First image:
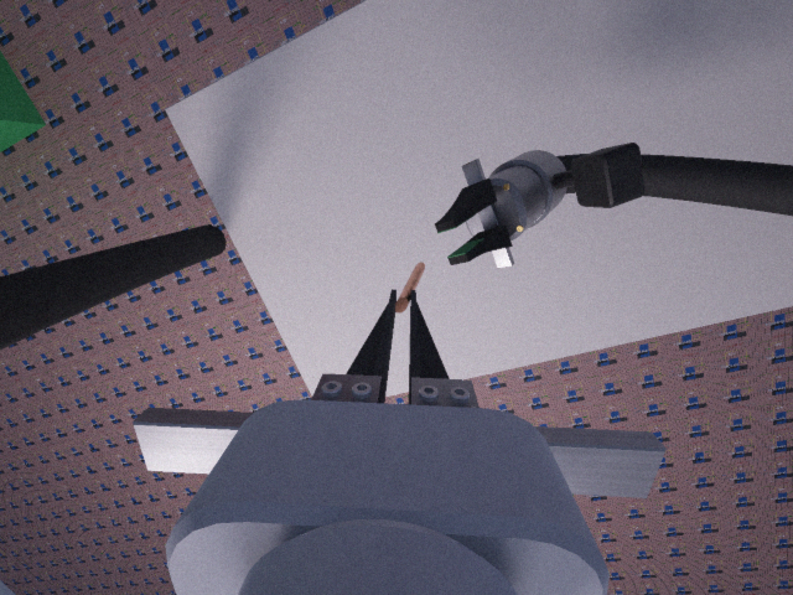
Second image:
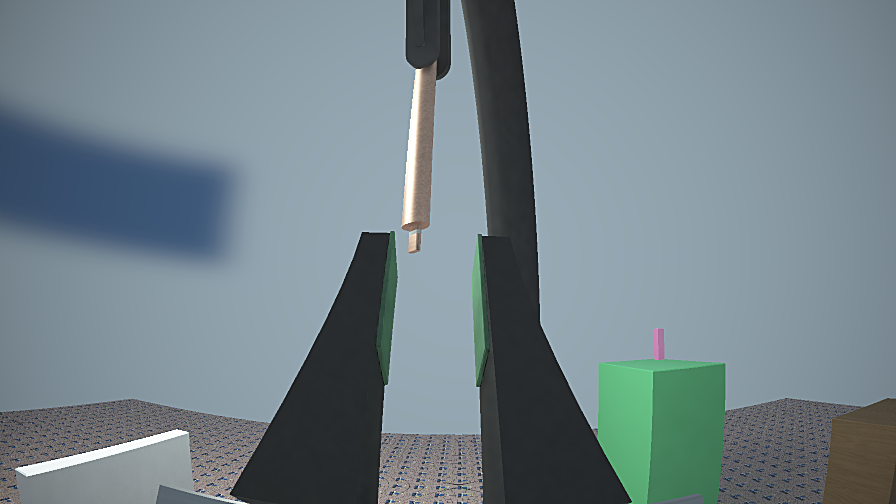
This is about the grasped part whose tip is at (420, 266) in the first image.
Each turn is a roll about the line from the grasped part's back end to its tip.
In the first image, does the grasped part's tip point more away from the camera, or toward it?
Away
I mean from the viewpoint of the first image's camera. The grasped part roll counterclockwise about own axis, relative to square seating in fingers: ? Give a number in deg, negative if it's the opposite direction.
-28.2
